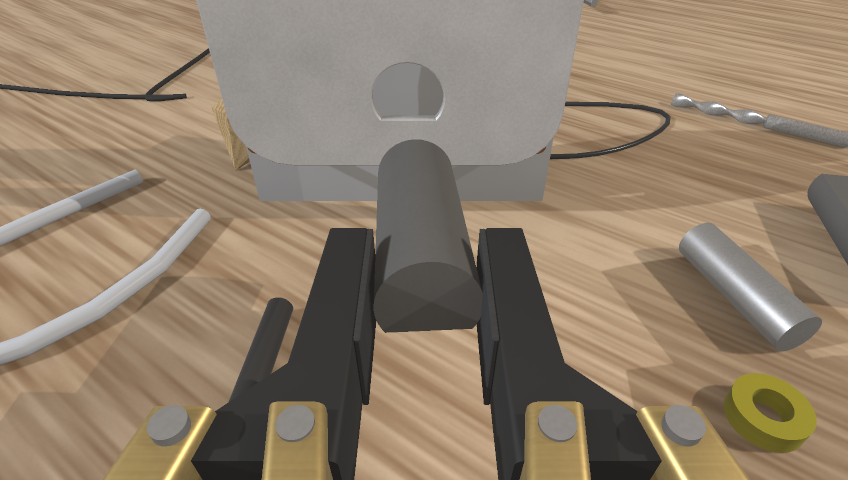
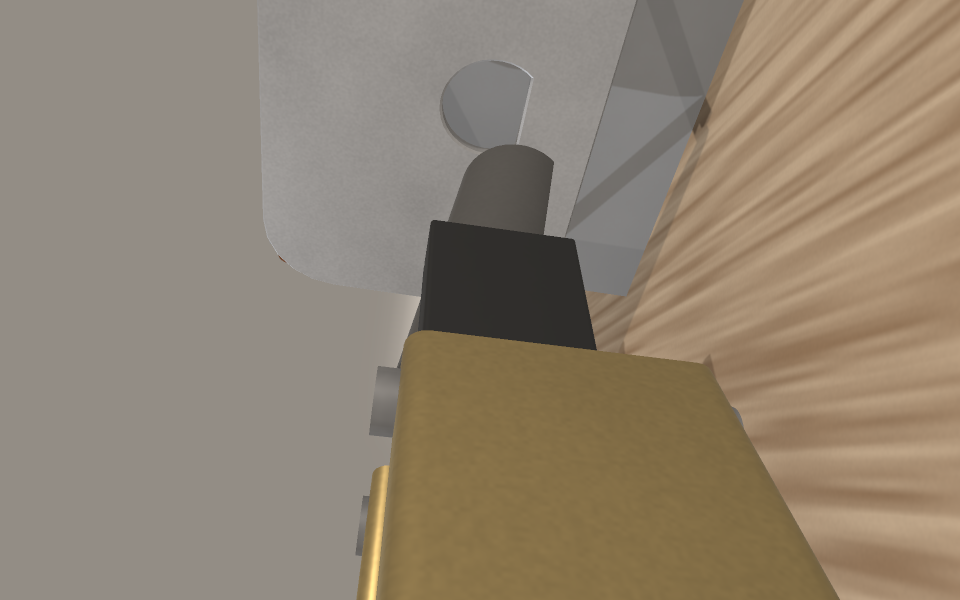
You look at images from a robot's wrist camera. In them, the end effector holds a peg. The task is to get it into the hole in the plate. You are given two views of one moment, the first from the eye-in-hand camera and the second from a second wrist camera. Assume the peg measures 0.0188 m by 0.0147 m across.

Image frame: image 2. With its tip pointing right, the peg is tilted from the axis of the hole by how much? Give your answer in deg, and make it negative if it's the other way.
6.6
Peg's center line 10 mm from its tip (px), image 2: (507, 223)
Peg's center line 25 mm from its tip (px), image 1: (420, 225)
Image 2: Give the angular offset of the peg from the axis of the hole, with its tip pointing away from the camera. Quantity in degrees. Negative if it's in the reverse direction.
4.8
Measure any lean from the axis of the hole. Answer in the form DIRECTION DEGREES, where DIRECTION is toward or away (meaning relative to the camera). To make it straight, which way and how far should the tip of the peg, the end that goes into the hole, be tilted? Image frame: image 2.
toward 4.8
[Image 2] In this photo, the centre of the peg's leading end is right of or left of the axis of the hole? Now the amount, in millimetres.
Right, 4 mm
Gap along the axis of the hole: 35 mm
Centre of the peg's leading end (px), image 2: (514, 194)
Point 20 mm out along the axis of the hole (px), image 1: (405, 131)
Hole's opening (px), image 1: (407, 98)
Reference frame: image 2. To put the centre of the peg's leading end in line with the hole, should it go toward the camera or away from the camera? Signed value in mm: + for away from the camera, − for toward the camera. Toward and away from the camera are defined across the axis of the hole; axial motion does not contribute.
2
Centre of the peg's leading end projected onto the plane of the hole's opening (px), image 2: (512, 101)
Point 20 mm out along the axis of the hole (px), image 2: (490, 159)
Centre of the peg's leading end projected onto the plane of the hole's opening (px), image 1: (417, 110)
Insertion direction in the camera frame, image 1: [0.00, -0.64, 0.77]
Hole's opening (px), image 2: (492, 110)
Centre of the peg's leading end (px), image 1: (415, 174)
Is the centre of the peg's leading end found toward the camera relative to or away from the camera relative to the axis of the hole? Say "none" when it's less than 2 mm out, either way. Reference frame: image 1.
Away
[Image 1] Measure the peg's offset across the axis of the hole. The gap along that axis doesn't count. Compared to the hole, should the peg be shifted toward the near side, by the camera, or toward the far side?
Toward the near side, 4 mm.
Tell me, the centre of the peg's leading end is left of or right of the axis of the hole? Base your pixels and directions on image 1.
Right
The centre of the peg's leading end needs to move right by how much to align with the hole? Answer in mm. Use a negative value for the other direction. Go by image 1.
-3
